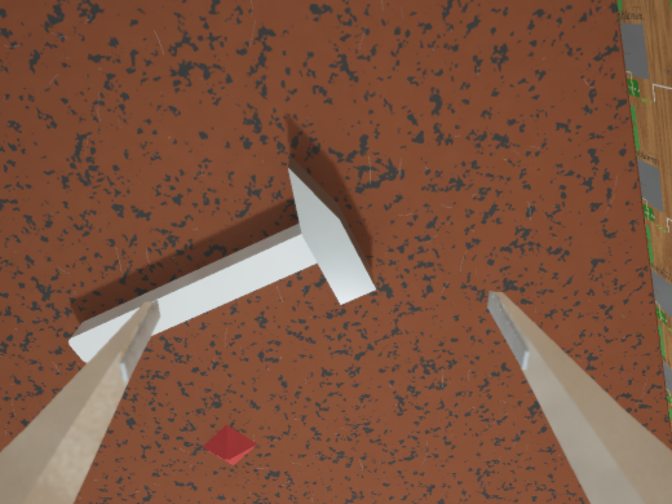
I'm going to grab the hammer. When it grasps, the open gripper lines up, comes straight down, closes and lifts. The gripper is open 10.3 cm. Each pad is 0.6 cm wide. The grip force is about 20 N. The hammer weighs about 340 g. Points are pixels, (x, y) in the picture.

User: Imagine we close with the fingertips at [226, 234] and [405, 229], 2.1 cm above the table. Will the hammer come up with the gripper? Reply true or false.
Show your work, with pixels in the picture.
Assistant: Way in: clear.
The fingers overlap it by 0.3 cm from their tips.
Width at the pads: 2.7 cm
Once gripped, the pads press on it about 10° from head-on.
Weight: about 340 g
Center of mass: [315, 245], 1.5 cm horizontally from the middle of where it's gripped
The pads can hold that.
Answer: true
